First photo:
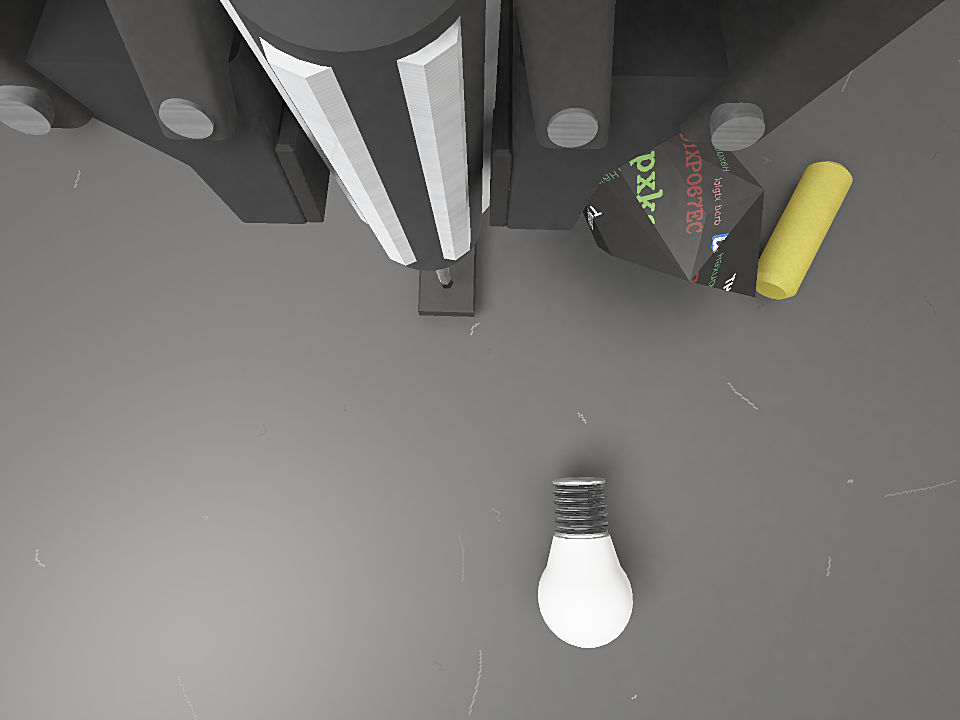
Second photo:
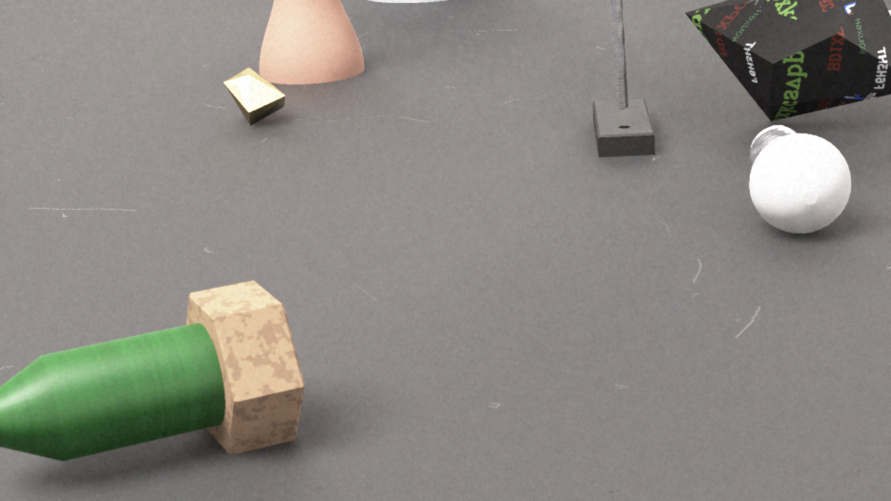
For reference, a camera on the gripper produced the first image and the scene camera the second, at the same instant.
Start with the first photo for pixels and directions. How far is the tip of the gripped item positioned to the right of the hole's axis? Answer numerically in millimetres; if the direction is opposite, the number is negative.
0

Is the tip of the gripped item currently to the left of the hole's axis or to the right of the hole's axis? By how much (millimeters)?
0 mm

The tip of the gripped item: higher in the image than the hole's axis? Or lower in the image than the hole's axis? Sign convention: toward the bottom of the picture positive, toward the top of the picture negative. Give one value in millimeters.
1

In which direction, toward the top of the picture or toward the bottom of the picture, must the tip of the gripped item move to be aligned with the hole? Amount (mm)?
1 mm up

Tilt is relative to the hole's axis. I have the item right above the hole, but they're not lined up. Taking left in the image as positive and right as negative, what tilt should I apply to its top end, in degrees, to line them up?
-2°

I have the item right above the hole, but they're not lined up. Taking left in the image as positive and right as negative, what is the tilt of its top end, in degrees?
2°

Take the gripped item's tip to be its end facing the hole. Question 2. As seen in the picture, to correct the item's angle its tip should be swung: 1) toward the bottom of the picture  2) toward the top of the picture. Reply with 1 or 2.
1
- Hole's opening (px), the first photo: (447, 282)
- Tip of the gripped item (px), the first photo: (445, 279)
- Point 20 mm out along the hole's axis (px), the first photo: (445, 261)
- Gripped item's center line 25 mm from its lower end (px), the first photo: (438, 256)
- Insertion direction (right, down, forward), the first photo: [-0.04, 0.12, 0.99]
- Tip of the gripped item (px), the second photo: (622, 107)
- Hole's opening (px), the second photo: (624, 127)
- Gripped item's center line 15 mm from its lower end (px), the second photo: (619, 55)
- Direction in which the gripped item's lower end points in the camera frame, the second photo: [0.09, 0.92, 0.37]
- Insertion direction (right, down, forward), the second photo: [0.06, 0.95, 0.31]
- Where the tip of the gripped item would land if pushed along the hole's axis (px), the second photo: (623, 127)
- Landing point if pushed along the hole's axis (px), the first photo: (445, 284)

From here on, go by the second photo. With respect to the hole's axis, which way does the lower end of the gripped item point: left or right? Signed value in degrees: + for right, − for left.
2

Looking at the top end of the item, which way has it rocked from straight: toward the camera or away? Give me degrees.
Toward the camera, 4°

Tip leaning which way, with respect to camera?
Away from the camera.
